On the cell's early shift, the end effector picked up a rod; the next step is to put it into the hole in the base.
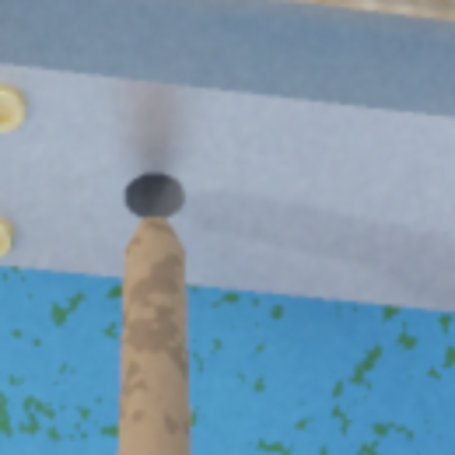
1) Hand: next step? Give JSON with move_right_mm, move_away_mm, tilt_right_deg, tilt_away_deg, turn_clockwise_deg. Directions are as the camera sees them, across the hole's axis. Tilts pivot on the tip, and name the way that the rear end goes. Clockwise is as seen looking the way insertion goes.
{"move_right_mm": 0.0, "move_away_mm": 0.0, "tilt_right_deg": 0, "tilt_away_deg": 0, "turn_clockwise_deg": 0}
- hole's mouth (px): [154, 196]
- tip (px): [154, 230]
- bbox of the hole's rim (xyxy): [123, 172, 185, 220]
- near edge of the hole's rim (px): [154, 172]
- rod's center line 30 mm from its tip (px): [154, 439]
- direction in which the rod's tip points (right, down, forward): [0.00, -0.62, 0.79]
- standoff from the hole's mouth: 6.1 mm
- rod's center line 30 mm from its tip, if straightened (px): [154, 439]
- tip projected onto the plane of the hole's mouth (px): [154, 196]
